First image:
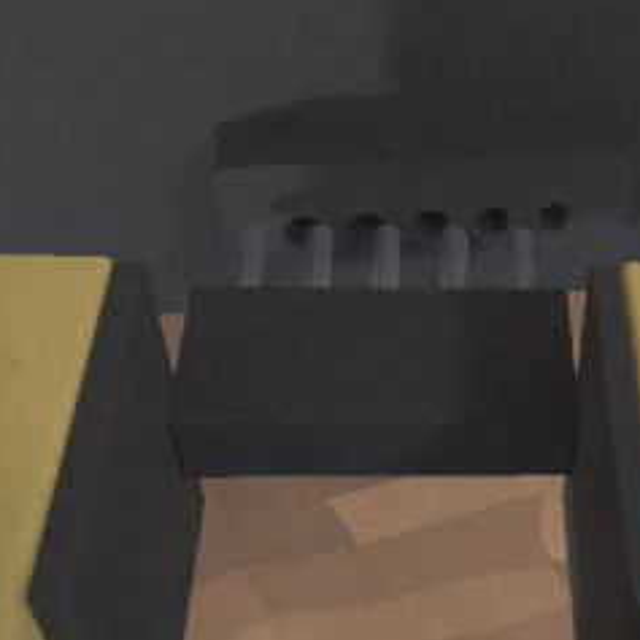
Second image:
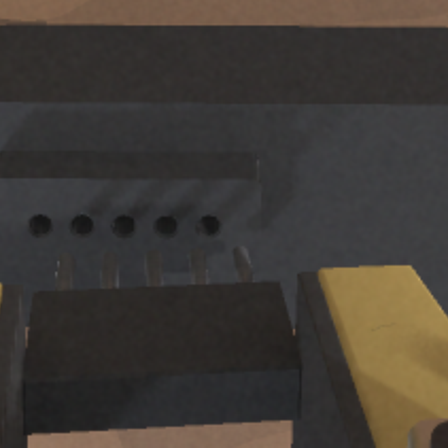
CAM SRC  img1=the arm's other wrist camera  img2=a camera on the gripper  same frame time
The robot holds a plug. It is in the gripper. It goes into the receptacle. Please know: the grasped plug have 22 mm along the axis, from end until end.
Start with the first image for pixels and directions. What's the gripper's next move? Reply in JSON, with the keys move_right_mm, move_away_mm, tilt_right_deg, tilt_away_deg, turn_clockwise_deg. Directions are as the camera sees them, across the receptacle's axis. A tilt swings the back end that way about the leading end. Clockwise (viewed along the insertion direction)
{"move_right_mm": 3.5, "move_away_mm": 2.0, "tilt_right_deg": 5, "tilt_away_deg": -1, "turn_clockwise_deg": -1}
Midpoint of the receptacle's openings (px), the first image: [430, 226]
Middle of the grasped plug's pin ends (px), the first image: [386, 235]
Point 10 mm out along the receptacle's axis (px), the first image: [442, 307]
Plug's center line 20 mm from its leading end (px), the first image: [379, 426]
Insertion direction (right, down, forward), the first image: [-0.15, -0.76, 0.64]
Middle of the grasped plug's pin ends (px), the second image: [153, 257]
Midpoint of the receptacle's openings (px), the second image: [124, 226]
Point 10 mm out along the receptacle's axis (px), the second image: [117, 281]
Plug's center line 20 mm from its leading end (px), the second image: [162, 384]
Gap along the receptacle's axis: 3.3 mm
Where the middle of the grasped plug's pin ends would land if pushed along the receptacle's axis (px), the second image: [154, 239]
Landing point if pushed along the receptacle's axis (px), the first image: [384, 210]
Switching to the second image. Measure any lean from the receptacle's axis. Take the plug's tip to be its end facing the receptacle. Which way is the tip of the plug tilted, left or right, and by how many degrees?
Left, 5 degrees
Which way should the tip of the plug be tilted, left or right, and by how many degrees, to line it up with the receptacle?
Right, 5 degrees
